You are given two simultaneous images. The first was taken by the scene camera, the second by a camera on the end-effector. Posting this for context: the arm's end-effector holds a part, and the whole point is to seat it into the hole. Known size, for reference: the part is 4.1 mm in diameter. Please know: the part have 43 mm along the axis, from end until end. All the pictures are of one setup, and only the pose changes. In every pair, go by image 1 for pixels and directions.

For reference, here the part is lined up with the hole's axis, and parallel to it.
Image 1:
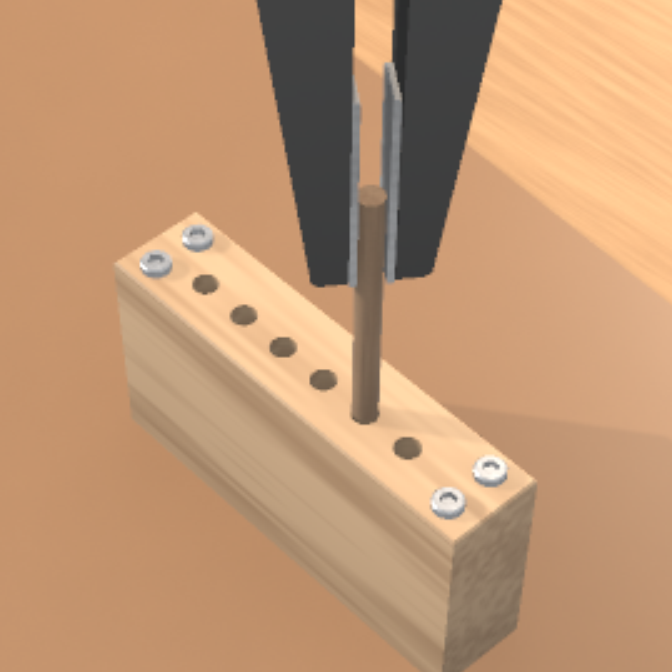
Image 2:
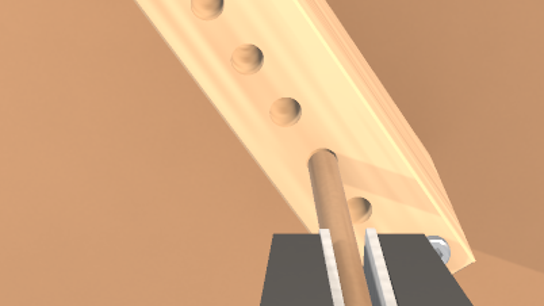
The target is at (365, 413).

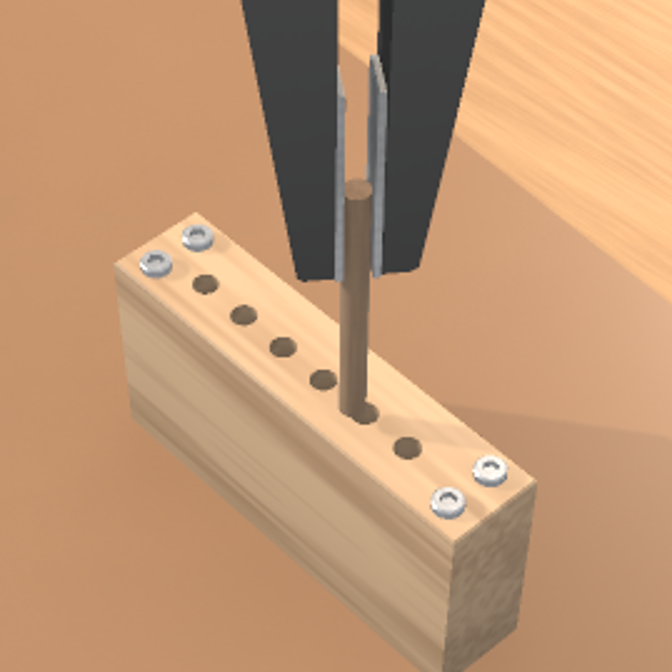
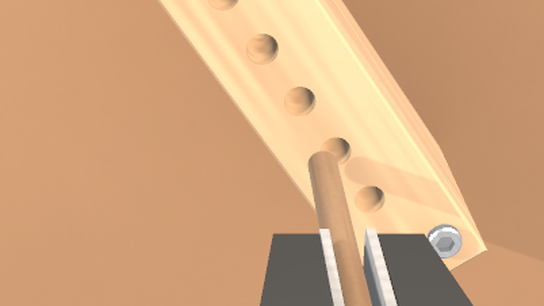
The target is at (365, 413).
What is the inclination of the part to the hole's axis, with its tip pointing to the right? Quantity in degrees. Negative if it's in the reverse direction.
0
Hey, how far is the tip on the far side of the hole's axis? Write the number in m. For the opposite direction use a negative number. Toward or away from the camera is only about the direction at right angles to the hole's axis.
-0.001
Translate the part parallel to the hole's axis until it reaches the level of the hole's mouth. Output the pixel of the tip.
(352, 418)

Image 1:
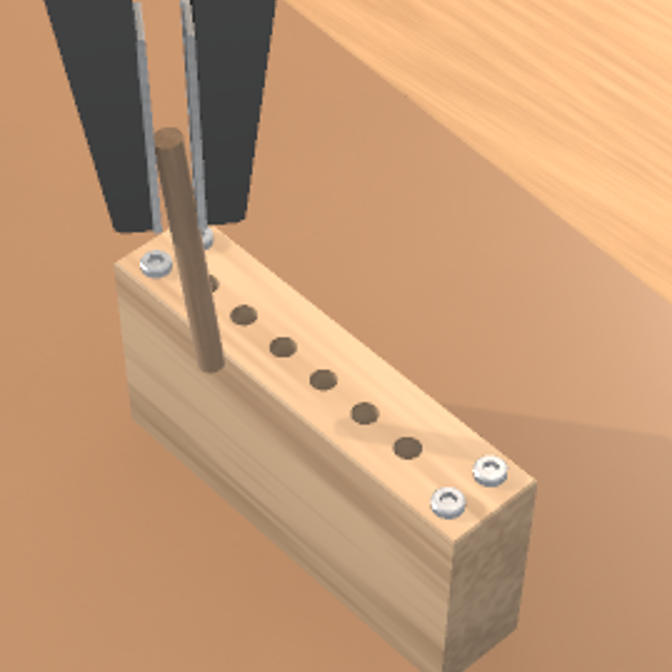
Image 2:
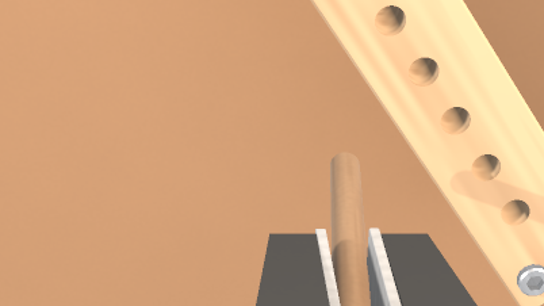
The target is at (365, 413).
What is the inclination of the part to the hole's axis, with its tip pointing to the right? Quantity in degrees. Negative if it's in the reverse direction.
+5
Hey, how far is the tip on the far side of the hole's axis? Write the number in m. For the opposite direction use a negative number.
+0.002
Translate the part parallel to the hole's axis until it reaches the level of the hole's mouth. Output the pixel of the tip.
(214, 405)

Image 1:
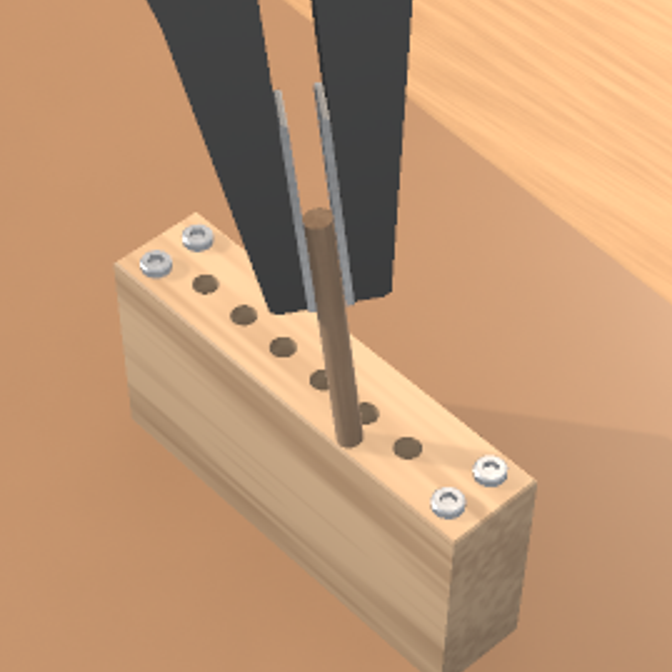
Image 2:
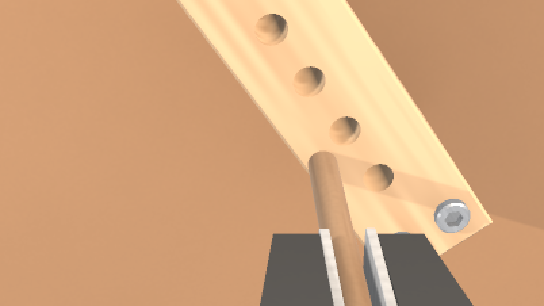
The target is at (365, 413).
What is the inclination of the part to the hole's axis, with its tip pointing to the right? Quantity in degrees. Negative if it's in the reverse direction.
+6
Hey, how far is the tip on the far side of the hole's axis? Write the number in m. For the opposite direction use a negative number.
-0.005
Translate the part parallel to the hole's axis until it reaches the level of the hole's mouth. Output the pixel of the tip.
(350, 439)
